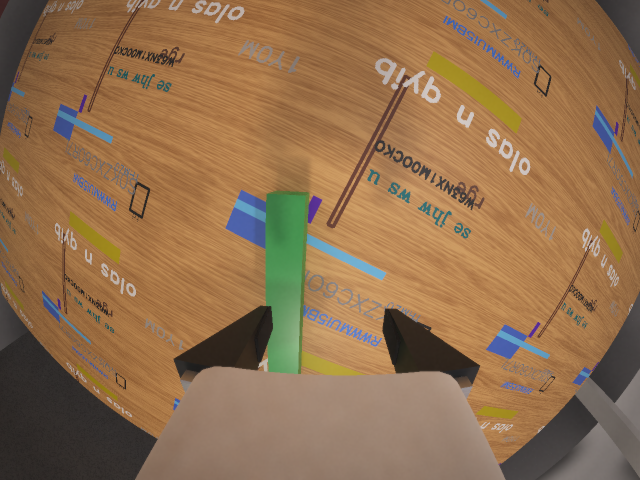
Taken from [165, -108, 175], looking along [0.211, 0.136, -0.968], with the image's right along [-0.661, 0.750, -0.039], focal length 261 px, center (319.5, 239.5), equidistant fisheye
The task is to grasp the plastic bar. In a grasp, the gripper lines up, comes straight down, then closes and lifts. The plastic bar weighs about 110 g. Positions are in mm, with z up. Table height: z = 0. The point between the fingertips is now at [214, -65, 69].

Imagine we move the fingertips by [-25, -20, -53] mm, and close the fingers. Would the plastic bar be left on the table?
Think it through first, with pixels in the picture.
Open fingertips: [289, 228] and [373, 229]
Their height above the table: 15 mm
Way in: a finger hits the plastic bar at [285, 222].
Answer: Yes.
